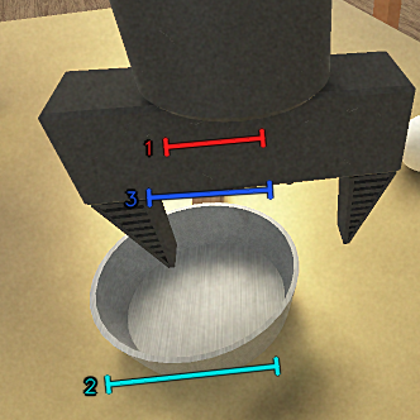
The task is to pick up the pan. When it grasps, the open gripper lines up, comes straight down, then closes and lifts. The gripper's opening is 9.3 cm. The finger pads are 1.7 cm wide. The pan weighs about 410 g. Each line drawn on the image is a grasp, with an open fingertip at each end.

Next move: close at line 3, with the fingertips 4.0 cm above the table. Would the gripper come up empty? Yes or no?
Yes
